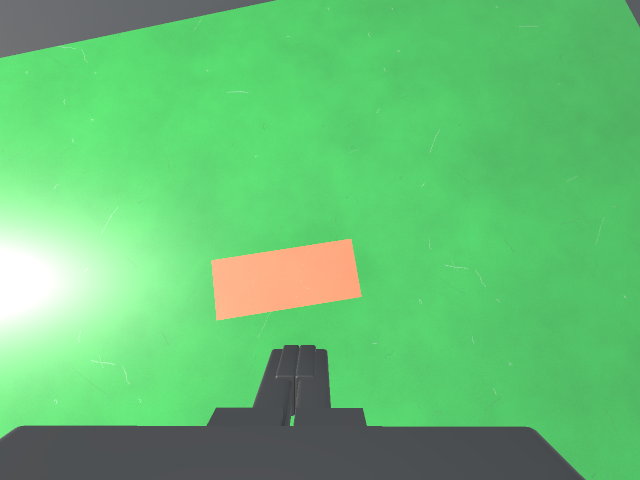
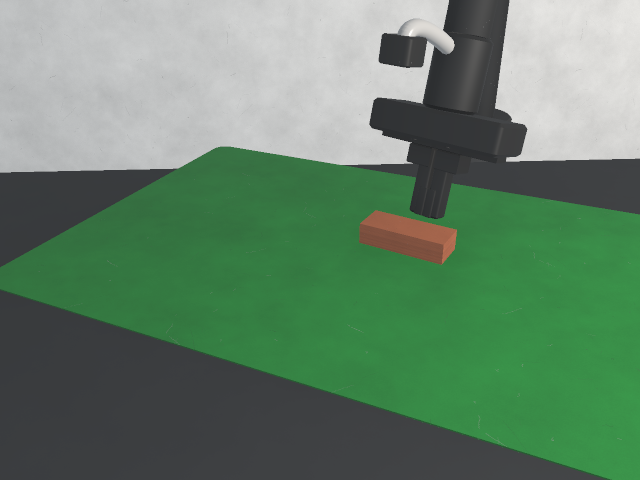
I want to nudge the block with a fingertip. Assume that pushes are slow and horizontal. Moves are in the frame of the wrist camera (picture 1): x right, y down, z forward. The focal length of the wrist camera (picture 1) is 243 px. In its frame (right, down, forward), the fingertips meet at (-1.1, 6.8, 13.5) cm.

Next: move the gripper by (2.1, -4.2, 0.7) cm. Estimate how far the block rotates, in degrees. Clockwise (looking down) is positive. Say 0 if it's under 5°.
-24

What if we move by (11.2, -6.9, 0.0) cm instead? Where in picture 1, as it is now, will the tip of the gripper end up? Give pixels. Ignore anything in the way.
(500, 237)

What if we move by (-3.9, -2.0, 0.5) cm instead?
(232, 322)

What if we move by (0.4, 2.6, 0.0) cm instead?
(307, 407)

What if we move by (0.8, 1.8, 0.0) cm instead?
(314, 392)

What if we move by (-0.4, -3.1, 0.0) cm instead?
(291, 305)

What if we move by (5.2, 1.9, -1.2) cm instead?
(400, 410)

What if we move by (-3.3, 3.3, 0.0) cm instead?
(239, 420)
